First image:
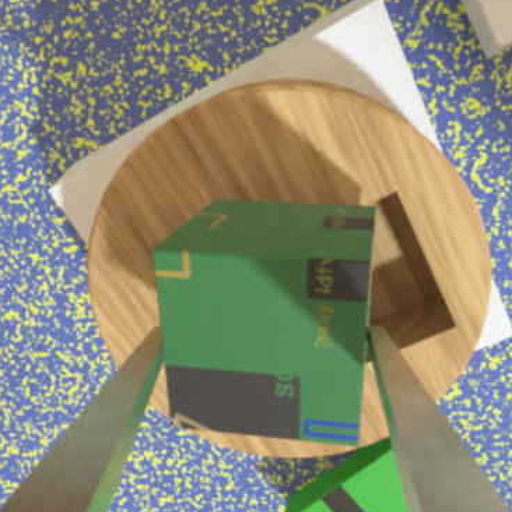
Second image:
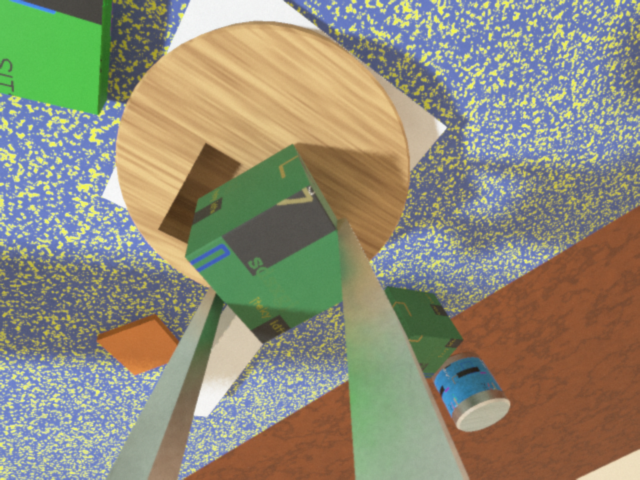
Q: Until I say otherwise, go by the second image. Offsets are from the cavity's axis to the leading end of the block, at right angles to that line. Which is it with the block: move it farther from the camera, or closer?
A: Move it farther from the camera, 7.3 mm.
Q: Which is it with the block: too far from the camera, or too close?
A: Too close to the camera, 7.3 mm.
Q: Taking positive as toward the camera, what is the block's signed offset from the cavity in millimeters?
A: +7.3 mm
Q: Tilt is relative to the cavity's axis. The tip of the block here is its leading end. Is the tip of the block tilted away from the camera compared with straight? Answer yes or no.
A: yes
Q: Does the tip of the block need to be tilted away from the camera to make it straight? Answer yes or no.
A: no
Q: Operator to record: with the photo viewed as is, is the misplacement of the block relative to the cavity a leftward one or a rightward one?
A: Rightward
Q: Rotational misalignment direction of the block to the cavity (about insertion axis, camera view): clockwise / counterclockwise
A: clockwise
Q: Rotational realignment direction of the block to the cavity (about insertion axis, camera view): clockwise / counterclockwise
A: counterclockwise
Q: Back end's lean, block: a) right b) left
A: a
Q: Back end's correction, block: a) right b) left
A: b
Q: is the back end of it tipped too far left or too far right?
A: right
